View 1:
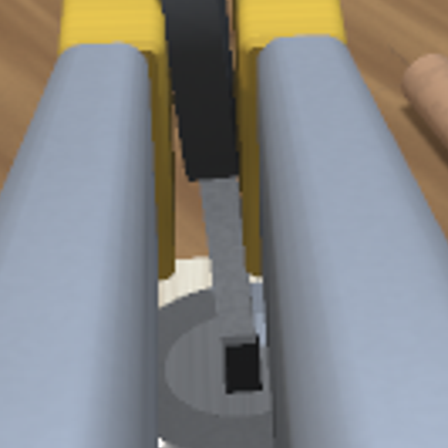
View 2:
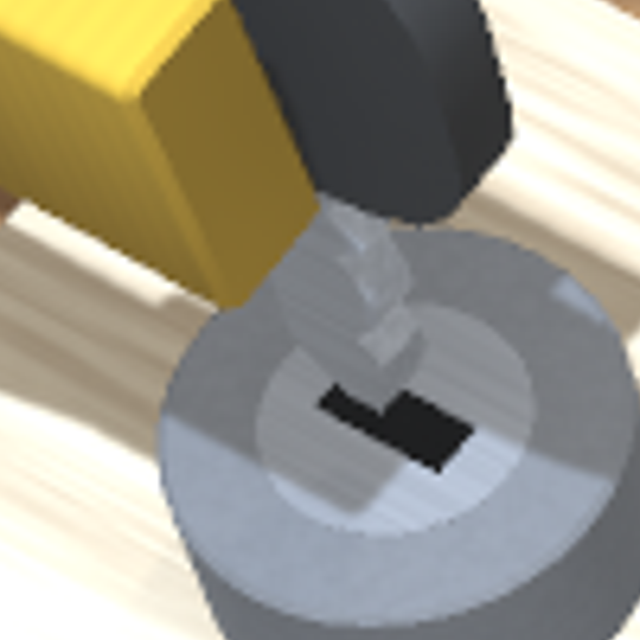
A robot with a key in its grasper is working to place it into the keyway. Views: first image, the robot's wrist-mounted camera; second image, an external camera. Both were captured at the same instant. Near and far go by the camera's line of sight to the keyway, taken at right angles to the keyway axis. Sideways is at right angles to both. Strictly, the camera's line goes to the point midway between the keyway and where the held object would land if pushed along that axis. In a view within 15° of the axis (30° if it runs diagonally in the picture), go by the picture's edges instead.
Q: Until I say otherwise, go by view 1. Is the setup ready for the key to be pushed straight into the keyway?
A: Yes. It's lined up and straight, so push it straight in.
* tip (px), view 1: (239, 336)
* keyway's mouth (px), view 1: (242, 363)
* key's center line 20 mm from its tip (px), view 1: (213, 135)
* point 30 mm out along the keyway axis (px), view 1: (206, 57)
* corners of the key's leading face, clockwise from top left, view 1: (222, 329), (255, 326), (256, 342), (222, 346)
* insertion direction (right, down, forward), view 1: [0.11, 0.83, 0.54]
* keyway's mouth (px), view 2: (395, 417)
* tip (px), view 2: (381, 382)
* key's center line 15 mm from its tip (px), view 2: (321, 201)
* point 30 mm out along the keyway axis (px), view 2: (268, 49)
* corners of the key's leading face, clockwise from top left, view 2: (381, 351), (417, 371), (381, 412), (345, 393)
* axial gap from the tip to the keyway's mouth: 3 mm
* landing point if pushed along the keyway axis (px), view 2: (393, 416)
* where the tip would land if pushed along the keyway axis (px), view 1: (242, 364)
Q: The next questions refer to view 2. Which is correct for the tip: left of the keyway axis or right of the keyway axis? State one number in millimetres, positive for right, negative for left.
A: 0
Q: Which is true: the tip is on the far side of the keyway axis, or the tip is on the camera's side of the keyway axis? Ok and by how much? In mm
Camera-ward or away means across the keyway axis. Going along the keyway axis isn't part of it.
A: 0 mm
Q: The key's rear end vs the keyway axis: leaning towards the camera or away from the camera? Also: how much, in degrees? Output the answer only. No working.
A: 0 deg
